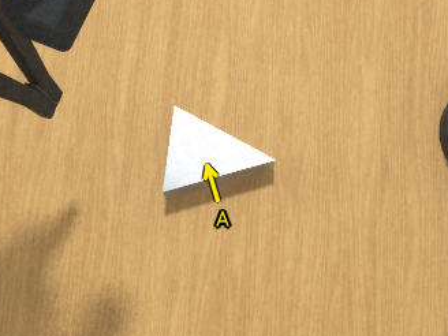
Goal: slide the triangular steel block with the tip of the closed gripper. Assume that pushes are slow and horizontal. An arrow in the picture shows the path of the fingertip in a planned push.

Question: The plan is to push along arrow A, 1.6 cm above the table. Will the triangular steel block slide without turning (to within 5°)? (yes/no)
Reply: yes
